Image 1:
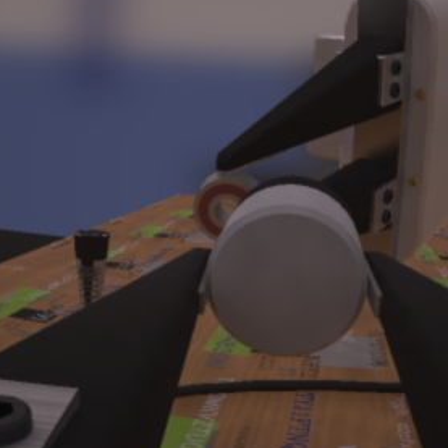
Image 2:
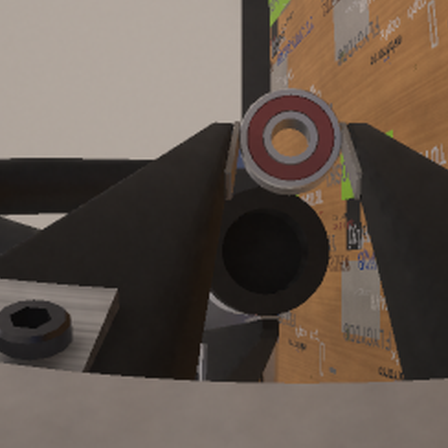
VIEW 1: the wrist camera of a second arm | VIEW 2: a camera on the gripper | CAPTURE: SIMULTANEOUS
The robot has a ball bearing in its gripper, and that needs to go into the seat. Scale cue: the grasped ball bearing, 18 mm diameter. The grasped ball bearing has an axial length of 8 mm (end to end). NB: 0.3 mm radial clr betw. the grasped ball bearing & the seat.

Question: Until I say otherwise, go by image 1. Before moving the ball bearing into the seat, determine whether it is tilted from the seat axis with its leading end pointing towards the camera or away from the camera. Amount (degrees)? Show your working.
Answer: Leading end at (227, 211)
10 mm back along its center line: (233, 197)
If it were straight, that would be at (232, 203)
The difference has a component of 5.8 px towards the camera
At about 3.58 px/mm, that's 5.8 / 3.58 = 1.6 mm
Its back end leans asin(1.6 / 10) = 9° that way, so its leading end points away from the camera
So: 9° away
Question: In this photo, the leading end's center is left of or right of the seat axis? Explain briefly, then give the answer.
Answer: Leading end at (227, 211), seat at (291, 239)
Gap along the axis ≈ 24.7 mm
Pushed straight in, it lands at (212, 237)
Its miss has a component of 75.7 px left
Scale that way ≈ 4.64 px/mm
Offset = 75.7 / 4.64 = 16.3 mm
So: Left
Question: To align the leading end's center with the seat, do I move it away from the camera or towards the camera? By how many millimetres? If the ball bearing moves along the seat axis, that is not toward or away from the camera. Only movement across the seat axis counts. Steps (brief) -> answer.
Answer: Leading end at (227, 211), seat at (291, 239)
Gap along the axis ≈ 24.7 mm
Pushed straight in, it lands at (212, 237)
Its miss has a component of 24.6 px away from the camera
Scale that way ≈ 4.45 px/mm
Offset = 24.6 / 4.45 = 5.5 mm
So: 5.5 mm towards
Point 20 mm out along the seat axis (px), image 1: (294, 218)
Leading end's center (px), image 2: (289, 146)
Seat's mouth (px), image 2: (265, 251)
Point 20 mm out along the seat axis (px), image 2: (282, 242)
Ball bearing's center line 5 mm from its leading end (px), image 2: (290, 140)
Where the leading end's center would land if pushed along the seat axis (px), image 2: (268, 172)
